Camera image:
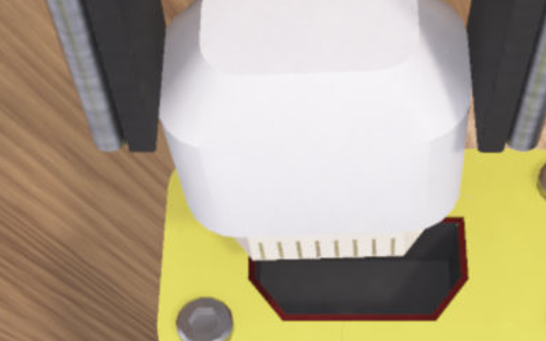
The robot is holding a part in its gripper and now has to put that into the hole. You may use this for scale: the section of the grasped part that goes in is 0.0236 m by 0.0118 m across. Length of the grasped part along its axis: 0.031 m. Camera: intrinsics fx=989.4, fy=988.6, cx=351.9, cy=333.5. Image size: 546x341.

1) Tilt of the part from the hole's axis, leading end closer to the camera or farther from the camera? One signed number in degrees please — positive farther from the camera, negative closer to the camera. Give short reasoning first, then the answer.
Leading end at (327, 213)
30 mm back along its center line: (309, 24)
If it were straight, that would be at (329, 23)
The difference has a component of 1.2 px closer to the camera
At about 9.01 px/mm, that's 1.2 / 9.01 = 0.1 mm
Its tail end leans asin(0.1 / 30) = 0° that way
So: 0
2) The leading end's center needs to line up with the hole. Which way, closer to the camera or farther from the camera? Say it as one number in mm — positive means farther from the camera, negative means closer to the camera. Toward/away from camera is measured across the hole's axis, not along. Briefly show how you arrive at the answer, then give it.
Leading end at (327, 213), hole at (358, 267)
Gap along the axis ≈ 6.6 mm
Pushed straight in, it lands at (327, 242)
Its miss has a component of 23.3 px farther from the camera
Scale that way ≈ 7.36 px/mm
Offset = 23.3 / 7.36 = 3.2 mm
So: -3.2
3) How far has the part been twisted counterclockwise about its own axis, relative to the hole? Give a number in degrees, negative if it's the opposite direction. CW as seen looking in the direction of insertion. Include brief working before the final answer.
Across its leading end, its midline runs from (223, 216) to (432, 209)
Matched to the hole, that would run from (223, 216) to (432, 210)
So it's rolled about 0°
So: 0
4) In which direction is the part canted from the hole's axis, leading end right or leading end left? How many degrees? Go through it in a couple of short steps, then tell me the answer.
Leading end at (327, 213)
30 mm back along its center line: (309, 24)
If it were straight, that would be at (329, 23)
The difference has a component of 20.1 px left
At about 11.73 px/mm, that's 20.1 / 11.73 = 1.7 mm
Its tail end leans asin(1.7 / 30) = 3° that way, so its leading end points right
So: 3° right
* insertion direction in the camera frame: [-0.03, 0.43, 0.90]
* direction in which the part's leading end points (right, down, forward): [0.03, 0.43, 0.90]
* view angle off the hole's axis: 29°
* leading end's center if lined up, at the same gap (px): (360, 238)
